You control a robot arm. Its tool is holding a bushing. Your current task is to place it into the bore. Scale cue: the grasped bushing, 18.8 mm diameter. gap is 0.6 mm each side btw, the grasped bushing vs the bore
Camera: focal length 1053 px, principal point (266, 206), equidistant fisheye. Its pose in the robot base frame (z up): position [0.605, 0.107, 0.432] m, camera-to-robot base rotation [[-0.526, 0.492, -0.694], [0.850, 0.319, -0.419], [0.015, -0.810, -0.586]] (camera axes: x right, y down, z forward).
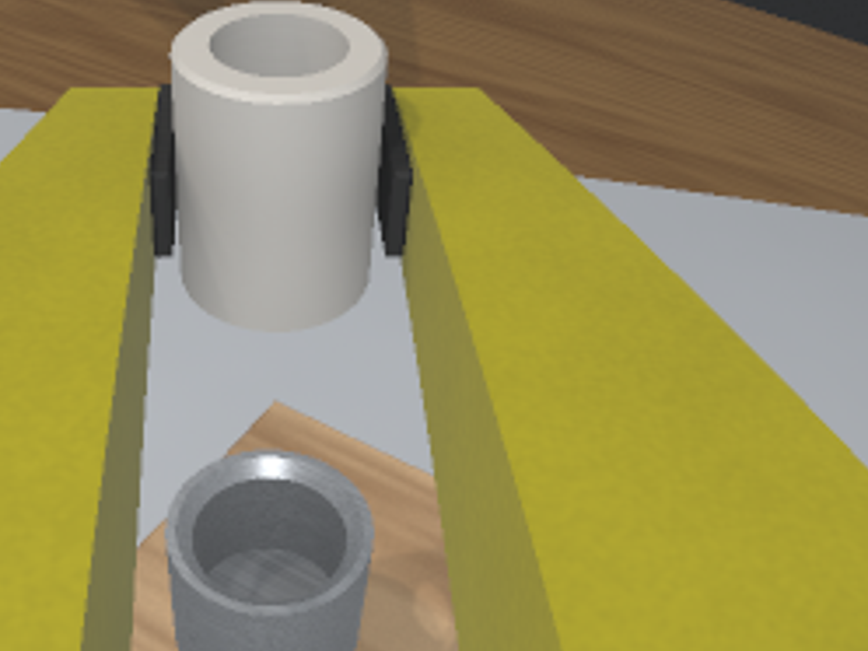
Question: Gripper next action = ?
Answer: It's lined up and straight, so push it straight in.

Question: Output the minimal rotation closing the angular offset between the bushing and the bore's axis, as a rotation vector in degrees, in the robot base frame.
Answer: [0, 0, 0]

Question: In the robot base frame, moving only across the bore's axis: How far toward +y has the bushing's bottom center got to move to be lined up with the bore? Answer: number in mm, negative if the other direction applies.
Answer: 0

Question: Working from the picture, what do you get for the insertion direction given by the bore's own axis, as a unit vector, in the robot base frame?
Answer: [0.00, 0.00, -1.00]
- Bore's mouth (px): (269, 527)
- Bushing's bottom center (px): (275, 268)
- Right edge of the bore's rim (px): (348, 529)
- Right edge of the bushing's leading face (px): (369, 270)
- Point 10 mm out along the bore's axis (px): (271, 478)
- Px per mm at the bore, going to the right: 7.8
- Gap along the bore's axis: 43 mm
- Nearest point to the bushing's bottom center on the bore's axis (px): (277, 267)
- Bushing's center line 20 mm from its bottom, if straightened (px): (279, 93)
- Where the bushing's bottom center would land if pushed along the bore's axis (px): (268, 528)
